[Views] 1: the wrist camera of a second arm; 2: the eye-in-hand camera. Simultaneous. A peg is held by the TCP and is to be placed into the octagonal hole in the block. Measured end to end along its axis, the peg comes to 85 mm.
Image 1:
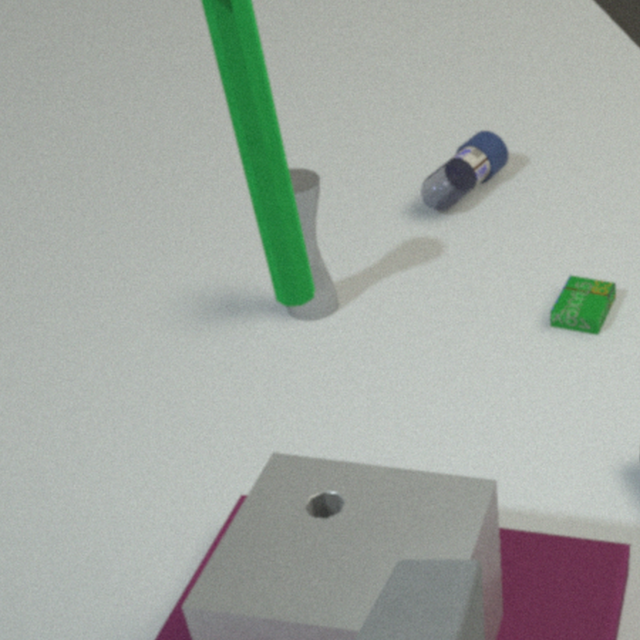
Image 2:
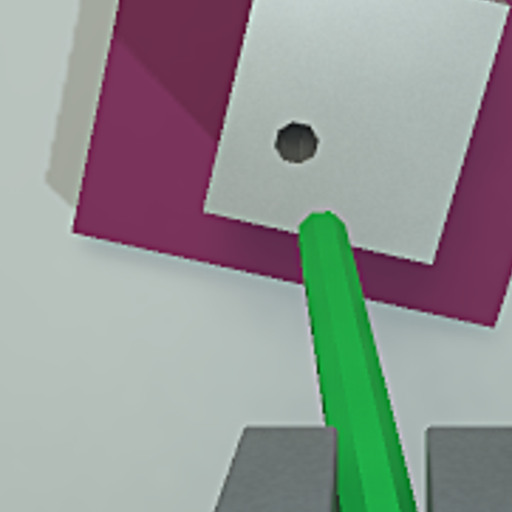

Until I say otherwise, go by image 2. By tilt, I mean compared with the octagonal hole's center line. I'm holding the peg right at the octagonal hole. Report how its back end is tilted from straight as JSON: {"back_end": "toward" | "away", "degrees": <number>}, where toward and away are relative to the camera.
{"back_end": "away", "degrees": 1.7}
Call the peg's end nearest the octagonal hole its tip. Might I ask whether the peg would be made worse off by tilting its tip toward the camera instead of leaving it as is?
Yes
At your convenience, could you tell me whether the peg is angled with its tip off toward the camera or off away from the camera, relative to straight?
Toward
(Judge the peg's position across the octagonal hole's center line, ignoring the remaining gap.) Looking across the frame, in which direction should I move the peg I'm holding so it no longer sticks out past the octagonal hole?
To the left.
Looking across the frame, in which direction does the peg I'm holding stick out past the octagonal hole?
To the right.
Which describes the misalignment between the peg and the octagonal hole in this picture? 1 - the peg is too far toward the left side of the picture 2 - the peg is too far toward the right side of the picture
2
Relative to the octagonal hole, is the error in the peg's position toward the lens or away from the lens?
Toward the lens
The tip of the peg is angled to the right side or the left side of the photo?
It is angled to the left side.
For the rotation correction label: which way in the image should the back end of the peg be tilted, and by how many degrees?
Left, 3.6°
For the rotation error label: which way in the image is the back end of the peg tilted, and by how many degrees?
Right, 3.6°
